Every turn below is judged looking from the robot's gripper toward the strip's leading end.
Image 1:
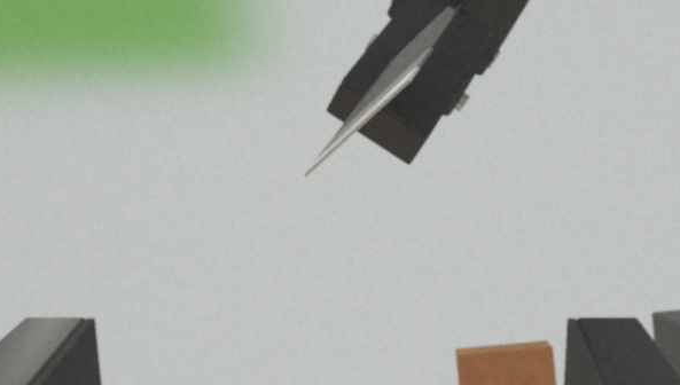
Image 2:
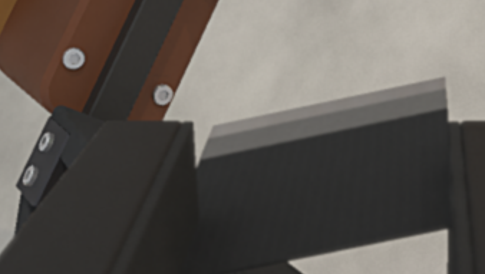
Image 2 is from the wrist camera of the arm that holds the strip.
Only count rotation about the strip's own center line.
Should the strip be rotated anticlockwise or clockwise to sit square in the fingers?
clockwise
